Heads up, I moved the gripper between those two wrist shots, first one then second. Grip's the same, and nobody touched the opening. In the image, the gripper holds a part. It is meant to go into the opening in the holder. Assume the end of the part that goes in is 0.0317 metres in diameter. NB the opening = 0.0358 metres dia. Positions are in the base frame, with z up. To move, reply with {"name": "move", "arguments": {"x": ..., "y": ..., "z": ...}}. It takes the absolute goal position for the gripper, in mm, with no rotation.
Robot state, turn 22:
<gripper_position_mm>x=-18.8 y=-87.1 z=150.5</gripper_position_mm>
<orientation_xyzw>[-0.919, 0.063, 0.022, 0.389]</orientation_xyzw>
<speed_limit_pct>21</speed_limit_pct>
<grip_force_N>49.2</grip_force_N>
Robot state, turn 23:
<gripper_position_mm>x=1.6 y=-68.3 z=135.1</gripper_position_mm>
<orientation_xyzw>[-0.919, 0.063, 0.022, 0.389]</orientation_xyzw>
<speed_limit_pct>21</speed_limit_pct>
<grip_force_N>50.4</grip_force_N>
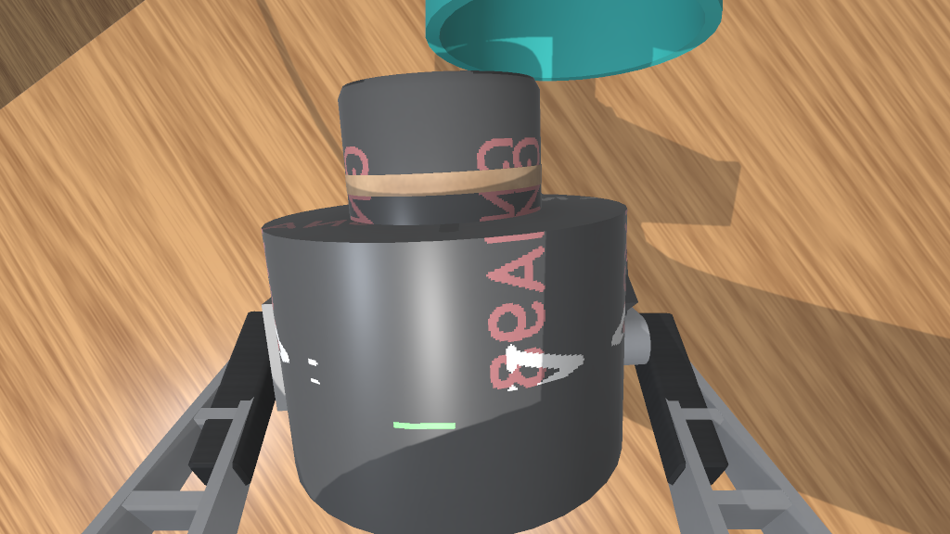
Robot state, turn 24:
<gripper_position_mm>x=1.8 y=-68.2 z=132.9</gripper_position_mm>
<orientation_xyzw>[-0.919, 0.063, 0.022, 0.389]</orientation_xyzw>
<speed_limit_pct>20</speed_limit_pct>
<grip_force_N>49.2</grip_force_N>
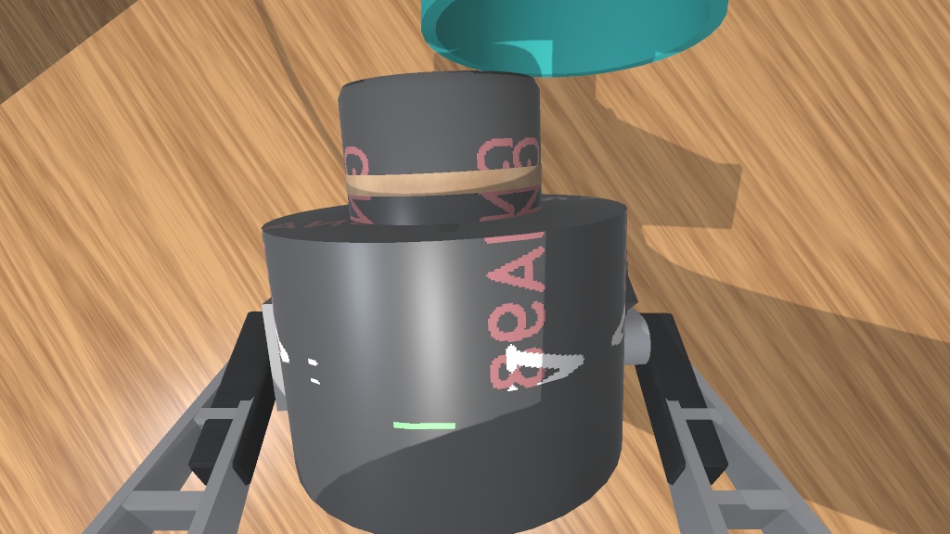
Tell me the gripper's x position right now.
1.8
